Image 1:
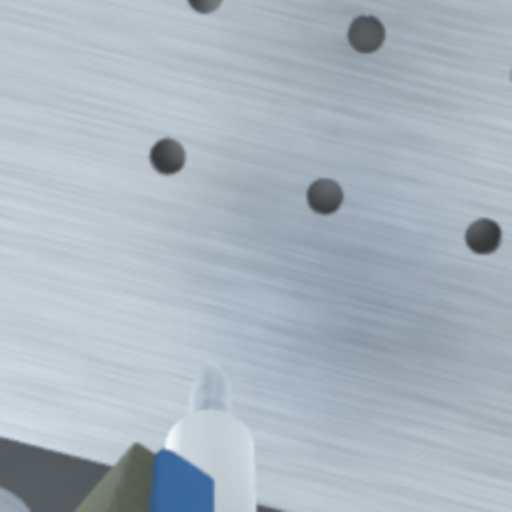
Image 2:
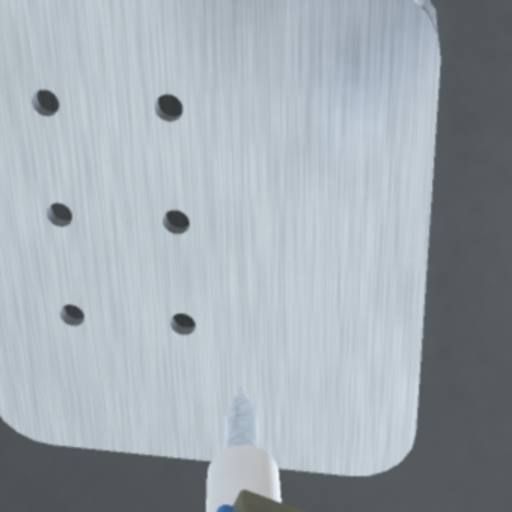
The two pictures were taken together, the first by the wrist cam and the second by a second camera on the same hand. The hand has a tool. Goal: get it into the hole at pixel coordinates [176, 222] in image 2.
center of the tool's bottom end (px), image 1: (212, 362)
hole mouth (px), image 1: (324, 196)
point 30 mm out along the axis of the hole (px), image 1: (320, 221)
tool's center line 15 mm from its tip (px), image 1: (210, 418)
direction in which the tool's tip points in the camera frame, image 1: [0.00, -0.40, 0.91]
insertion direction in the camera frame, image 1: [0.09, -0.19, 0.98]
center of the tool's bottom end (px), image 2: (240, 389)
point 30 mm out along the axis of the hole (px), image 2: (133, 306)
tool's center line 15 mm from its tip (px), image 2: (242, 444)
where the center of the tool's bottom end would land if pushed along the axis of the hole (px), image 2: (273, 266)
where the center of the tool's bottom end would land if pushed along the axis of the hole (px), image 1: (237, 306)

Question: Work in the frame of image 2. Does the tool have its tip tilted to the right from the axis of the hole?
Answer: no

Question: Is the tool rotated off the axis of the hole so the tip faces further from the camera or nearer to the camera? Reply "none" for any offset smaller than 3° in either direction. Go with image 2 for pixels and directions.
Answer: further

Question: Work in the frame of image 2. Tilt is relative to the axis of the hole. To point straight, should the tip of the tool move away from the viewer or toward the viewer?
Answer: toward

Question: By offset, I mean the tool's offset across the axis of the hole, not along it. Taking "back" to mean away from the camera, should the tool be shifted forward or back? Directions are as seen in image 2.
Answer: forward

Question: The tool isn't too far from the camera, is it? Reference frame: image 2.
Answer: Yes, it is.

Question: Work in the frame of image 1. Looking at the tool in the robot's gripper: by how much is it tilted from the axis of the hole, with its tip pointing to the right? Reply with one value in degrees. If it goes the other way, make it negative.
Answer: -5
